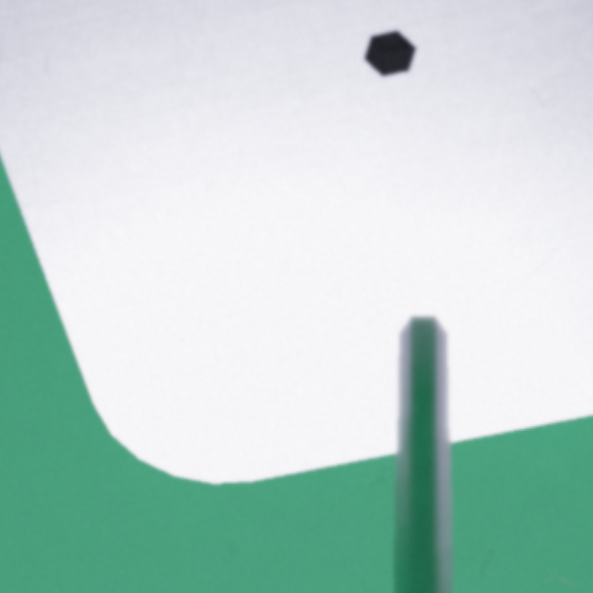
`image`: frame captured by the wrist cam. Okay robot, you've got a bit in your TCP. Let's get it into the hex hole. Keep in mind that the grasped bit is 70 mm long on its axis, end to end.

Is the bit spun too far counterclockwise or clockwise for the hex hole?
Clockwise

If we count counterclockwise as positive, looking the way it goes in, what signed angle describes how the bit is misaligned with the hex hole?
-13°

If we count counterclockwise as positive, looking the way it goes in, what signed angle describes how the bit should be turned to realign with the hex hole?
13°

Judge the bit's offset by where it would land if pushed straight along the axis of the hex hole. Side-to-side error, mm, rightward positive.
2.4 mm

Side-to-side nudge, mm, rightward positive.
-2.4 mm

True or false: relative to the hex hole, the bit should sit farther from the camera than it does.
False

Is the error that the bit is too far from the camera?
Yes
